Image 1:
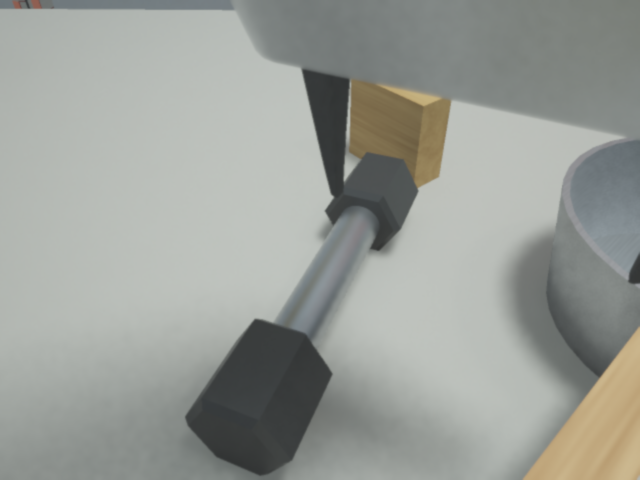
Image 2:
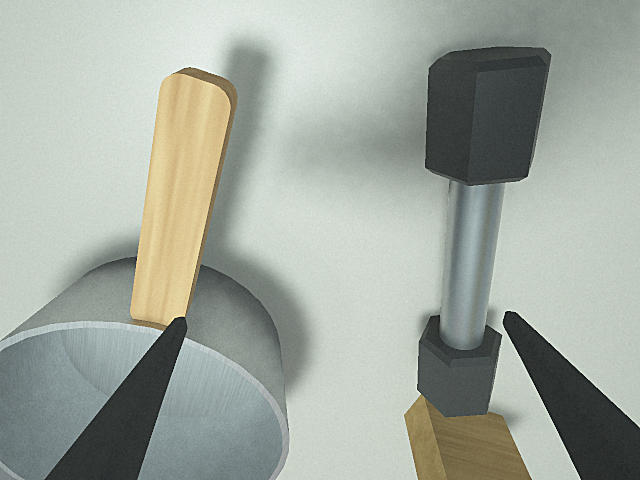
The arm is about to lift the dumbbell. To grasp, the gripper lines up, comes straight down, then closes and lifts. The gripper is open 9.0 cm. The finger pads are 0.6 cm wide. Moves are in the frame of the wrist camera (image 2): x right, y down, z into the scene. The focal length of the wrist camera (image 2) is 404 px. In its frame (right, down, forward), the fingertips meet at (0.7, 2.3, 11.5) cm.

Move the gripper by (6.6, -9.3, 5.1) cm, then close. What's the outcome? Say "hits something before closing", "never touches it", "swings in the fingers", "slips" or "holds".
swings in the fingers
